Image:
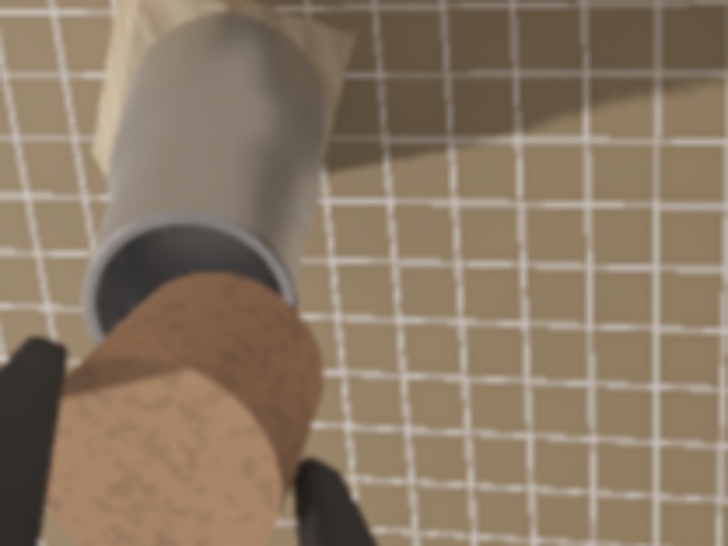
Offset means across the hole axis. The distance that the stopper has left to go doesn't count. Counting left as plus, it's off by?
-6.1 mm
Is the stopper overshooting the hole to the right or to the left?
right
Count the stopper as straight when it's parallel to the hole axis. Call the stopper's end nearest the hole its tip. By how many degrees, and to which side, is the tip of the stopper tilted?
13° to the right
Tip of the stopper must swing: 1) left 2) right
1
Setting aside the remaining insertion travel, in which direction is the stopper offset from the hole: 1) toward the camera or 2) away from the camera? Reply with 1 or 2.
1
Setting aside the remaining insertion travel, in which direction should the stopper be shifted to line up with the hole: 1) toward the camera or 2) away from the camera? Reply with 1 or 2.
2
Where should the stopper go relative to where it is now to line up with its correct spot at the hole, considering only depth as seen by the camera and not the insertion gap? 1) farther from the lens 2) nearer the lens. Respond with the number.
1
